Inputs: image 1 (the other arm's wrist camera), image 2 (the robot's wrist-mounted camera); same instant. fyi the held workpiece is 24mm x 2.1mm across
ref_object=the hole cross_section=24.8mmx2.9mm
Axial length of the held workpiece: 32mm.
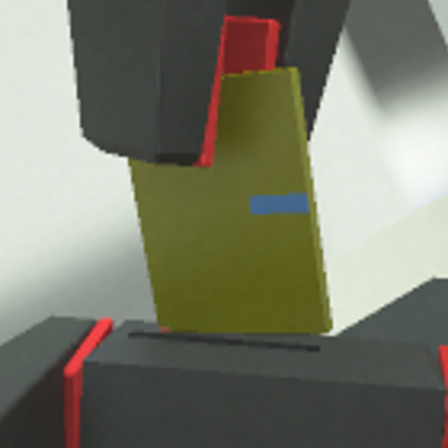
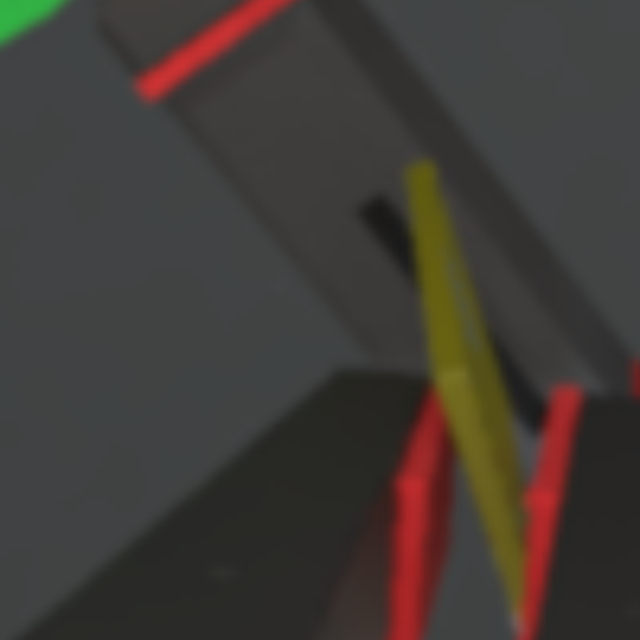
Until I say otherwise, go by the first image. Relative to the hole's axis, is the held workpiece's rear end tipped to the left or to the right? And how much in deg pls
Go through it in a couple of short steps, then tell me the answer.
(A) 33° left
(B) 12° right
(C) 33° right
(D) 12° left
Leading end at (243, 331)
20 mm back along its center line: (218, 176)
If it were straight, that would be at (253, 174)
The difference has a component of 34.5 px to the left
At about 8.22 px/mm, that's 34.5 / 8.22 = 4.2 mm
Its rear end leans asin(4.2 / 20) = 12° that way, so its leading end points to the right
Final answer: D

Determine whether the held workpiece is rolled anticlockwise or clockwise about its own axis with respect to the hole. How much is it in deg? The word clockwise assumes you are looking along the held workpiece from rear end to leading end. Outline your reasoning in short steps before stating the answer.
Across its leading end, its midline runs from (164, 330) to (330, 332)
Matched to the hole, that would run from (150, 341) to (337, 320)
So it's rolled about 21° clockwise
Final answer: clockwise, 21°

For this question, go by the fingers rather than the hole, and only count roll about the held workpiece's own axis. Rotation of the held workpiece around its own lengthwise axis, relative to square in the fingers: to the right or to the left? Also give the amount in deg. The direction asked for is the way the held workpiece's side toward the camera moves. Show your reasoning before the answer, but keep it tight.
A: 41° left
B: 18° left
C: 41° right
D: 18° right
Across its leading end, its midline runs from (164, 330) to (330, 332)
Square in the fingers, that would run from (182, 320) to (313, 343)
So it's rolled about 18° to the right
Final answer: D

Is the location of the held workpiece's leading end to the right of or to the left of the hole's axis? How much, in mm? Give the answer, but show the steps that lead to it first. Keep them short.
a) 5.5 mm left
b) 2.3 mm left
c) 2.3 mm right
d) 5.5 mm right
Leading end at (243, 331), hole at (224, 341)
Gap along the axis ≈ 2.2 mm
Pushed straight in, it lands at (242, 347)
Its miss has a component of 18.4 px to the right
Scale that way ≈ 7.83 px/mm
Offset = 18.4 / 7.83 = 2.3 mm
Final answer: c

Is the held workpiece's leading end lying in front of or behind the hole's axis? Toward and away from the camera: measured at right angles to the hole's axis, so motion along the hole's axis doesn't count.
in front

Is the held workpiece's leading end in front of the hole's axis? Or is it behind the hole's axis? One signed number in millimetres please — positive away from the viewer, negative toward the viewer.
-2.4

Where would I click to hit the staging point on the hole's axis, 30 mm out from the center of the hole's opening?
(238, 108)

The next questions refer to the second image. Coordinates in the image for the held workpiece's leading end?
(459, 290)

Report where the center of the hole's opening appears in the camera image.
(459, 318)

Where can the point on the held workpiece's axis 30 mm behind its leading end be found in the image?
(495, 505)

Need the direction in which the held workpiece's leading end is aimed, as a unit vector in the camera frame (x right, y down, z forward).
[-0.17, -0.46, 0.87]

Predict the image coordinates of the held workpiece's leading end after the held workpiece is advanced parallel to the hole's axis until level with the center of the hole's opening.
(461, 280)

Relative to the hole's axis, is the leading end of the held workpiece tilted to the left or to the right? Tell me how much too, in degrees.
left, 12°

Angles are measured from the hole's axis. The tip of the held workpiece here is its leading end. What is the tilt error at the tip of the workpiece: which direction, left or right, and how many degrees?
Left, 12°
